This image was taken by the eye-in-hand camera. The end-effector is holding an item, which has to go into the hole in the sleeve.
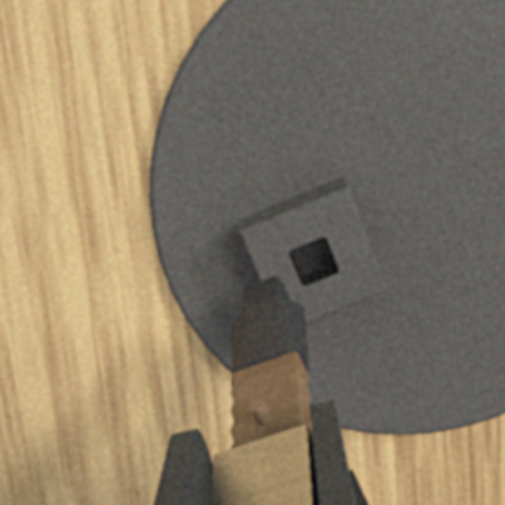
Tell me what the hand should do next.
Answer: Tilt the item's back end 17° towards the camera, pivoting on its leading end. Move the item 0.8 cm right and 0.3 cm towards the camera. Then push it straight in.
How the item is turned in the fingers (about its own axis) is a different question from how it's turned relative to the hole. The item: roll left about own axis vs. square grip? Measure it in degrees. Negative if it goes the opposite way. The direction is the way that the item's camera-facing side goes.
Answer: 11
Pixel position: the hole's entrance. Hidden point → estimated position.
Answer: [314, 261]
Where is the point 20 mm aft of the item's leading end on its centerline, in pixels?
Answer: [269, 371]
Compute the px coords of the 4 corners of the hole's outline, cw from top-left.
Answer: [287, 251], [325, 235], [340, 272], [302, 287]
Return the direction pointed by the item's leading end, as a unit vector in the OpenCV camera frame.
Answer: [0.05, -0.62, 0.78]
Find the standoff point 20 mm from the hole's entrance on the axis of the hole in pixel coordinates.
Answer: [320, 296]
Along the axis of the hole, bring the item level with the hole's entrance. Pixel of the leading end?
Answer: [266, 284]
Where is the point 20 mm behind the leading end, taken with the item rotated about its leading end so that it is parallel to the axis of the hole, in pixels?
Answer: [269, 335]
